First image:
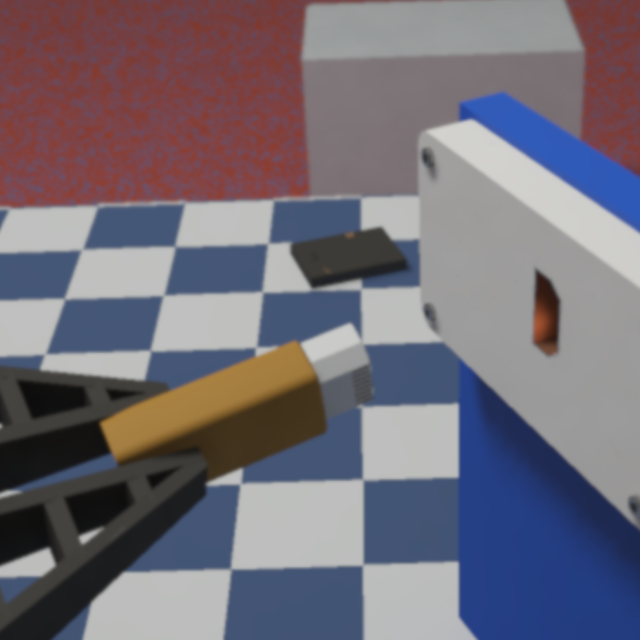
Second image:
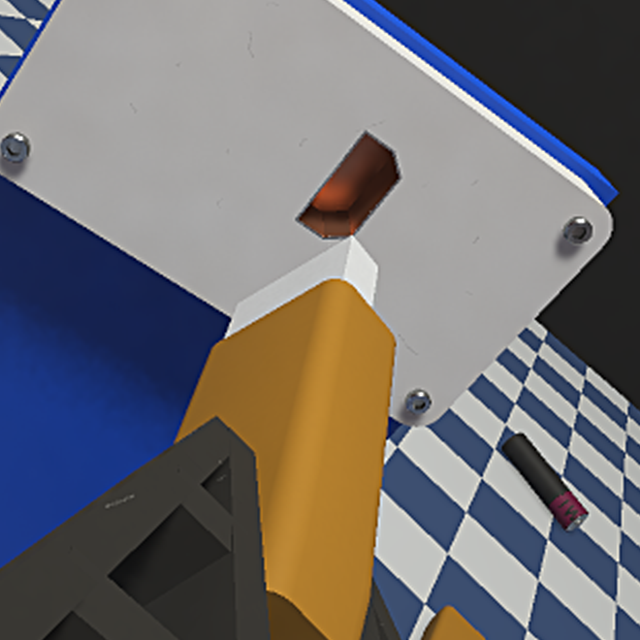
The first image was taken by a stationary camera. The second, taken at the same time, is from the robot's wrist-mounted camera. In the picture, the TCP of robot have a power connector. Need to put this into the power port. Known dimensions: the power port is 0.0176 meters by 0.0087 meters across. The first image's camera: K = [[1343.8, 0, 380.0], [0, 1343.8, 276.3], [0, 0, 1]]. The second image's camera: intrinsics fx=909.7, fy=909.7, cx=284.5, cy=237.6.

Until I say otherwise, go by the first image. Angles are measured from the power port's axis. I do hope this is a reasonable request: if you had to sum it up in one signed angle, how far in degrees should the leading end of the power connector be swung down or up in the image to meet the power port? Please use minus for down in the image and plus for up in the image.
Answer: -5°
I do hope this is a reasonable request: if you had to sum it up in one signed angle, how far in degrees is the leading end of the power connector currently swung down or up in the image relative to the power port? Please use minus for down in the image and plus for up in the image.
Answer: +5°
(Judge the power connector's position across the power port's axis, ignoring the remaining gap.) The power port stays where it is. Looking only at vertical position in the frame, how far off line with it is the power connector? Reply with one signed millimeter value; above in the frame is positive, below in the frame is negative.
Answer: +2 mm
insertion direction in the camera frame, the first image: [0.88, -0.26, 0.39]
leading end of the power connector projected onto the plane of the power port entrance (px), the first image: (527, 312)
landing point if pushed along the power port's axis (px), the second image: (307, 182)
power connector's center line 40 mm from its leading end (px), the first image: (168, 446)
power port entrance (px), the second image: (353, 192)
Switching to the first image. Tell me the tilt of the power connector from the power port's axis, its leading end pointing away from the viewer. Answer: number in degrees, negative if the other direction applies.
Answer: -10
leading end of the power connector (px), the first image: (363, 365)
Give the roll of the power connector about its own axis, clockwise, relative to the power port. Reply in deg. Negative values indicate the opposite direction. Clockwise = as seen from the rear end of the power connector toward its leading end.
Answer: 16
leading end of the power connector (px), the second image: (314, 294)
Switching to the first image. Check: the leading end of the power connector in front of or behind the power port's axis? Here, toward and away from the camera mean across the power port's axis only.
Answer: behind
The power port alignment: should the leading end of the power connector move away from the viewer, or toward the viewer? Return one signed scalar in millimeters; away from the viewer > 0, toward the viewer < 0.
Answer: -7
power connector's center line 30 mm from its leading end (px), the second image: (269, 472)
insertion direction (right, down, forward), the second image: [0.00, -0.41, 0.91]
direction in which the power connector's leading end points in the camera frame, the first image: [0.90, -0.36, 0.23]
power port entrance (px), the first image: (546, 316)
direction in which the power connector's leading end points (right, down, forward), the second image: [0.17, -0.48, 0.86]
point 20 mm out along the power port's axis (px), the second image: (363, 245)
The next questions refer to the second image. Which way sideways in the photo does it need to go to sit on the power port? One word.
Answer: right
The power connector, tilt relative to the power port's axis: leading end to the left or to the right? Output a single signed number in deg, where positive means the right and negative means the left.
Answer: 10
